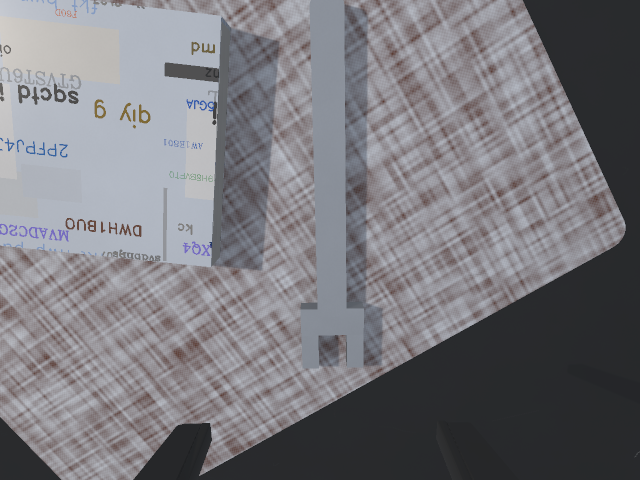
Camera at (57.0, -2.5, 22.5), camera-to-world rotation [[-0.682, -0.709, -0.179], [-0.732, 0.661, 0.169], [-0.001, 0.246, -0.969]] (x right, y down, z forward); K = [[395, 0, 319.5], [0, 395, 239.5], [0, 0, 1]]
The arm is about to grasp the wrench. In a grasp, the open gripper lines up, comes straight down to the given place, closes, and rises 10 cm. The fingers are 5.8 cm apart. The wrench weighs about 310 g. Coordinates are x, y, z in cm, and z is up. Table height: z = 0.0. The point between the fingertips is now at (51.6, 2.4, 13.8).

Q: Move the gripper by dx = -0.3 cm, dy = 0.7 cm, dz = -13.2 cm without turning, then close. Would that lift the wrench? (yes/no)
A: yes

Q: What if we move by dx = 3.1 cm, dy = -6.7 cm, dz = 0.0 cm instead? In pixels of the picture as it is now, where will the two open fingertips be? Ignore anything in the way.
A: (320, 160) and (589, 157)

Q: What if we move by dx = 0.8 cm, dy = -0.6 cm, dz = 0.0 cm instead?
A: (206, 396) and (436, 394)

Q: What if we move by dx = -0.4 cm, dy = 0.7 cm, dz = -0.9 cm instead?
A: (213, 431) and (417, 429)
